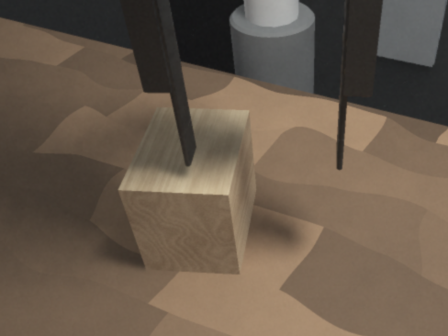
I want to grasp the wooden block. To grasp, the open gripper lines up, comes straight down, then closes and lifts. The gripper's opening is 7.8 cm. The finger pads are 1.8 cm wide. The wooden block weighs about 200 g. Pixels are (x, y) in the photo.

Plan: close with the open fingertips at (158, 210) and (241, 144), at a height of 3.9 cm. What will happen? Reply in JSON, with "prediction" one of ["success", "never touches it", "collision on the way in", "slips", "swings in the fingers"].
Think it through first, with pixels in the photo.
Way in: a finger hits the wooden block at (249, 110).
Answer: {"prediction": "collision on the way in"}
